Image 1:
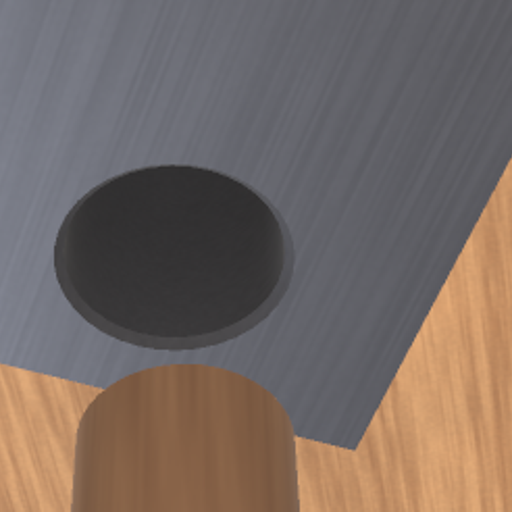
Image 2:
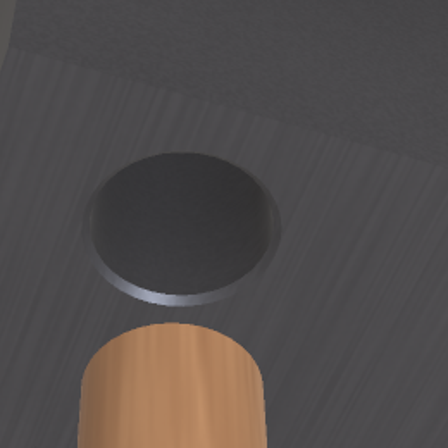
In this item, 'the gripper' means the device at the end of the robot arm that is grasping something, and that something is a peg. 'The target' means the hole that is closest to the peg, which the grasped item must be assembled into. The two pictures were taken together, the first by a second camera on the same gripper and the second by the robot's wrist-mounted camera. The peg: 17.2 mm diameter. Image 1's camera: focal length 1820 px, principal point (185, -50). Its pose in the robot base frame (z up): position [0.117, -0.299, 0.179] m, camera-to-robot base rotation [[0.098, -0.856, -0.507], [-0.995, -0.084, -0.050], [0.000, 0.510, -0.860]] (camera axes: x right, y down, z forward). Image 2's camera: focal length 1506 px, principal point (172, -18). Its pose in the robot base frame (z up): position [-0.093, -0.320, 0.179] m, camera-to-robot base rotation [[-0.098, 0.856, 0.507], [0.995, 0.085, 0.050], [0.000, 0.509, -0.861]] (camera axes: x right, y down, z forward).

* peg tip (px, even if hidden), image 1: (185, 429)
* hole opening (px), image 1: (174, 260)
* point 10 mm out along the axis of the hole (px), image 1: (173, 338)
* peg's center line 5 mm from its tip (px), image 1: (185, 477)
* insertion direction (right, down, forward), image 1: [0.00, -0.51, 0.86]
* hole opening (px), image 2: (181, 231)
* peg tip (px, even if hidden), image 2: (172, 377)
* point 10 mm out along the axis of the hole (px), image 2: (181, 295)
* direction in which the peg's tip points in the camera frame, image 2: [0.00, -0.51, 0.86]
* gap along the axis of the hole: 20.9 mm
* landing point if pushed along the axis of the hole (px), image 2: (172, 234)
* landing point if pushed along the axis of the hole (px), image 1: (185, 256)
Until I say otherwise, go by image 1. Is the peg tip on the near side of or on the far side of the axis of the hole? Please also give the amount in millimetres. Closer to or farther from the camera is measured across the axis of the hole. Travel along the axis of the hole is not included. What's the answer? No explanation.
near side, 0.5 mm
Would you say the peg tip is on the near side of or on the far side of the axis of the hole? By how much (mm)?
near side, 0.5 mm
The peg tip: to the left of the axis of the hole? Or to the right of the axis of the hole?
right
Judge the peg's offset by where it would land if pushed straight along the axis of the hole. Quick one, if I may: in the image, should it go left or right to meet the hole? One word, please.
left
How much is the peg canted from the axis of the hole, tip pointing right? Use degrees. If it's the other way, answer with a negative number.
0
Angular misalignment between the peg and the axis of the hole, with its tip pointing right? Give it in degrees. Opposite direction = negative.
0
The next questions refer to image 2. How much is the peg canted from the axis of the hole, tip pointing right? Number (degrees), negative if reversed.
0
